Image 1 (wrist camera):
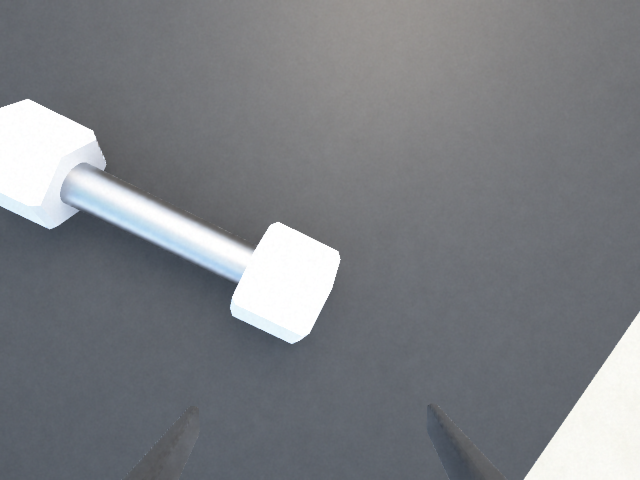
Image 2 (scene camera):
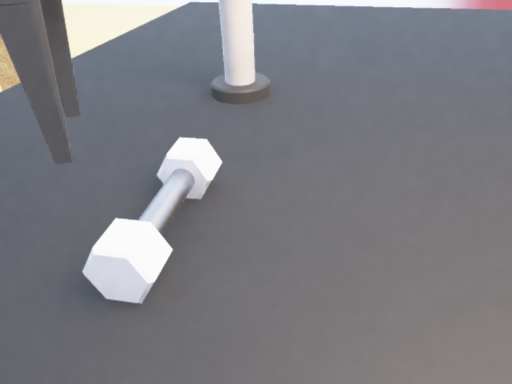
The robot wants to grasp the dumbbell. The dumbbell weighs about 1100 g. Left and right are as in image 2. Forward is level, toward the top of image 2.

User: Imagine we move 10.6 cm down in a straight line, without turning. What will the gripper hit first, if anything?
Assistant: The dumbbell
